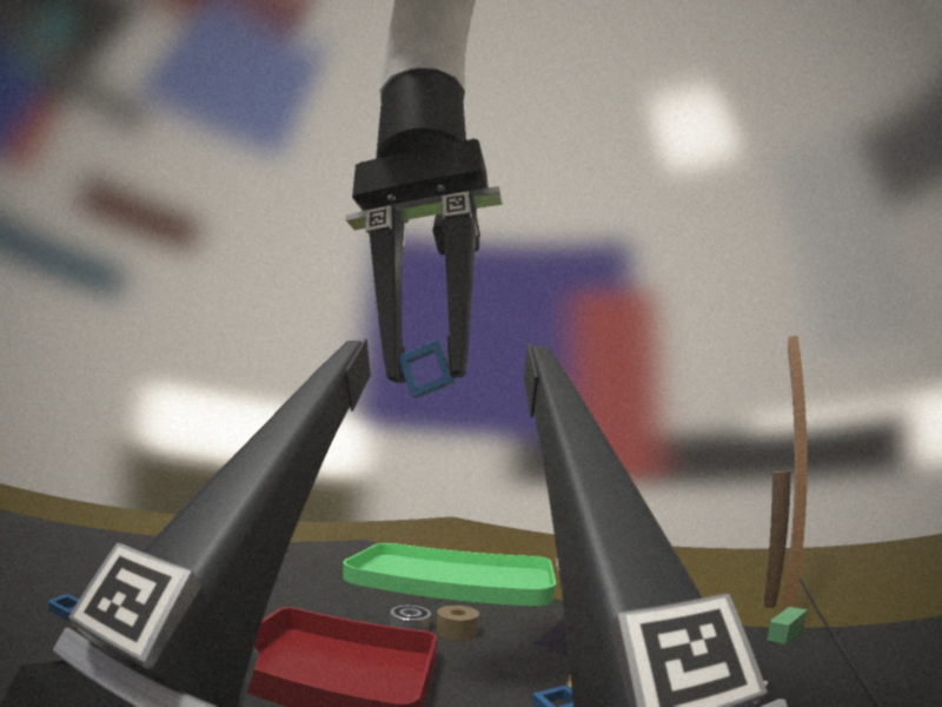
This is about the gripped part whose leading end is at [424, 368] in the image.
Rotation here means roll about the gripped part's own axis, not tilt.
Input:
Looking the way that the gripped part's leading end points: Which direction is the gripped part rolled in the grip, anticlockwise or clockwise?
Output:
Clockwise
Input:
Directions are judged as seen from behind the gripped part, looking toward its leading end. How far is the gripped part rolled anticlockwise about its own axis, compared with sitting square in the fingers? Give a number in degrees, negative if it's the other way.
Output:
-17
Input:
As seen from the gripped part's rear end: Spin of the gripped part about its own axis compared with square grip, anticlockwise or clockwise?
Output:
Clockwise
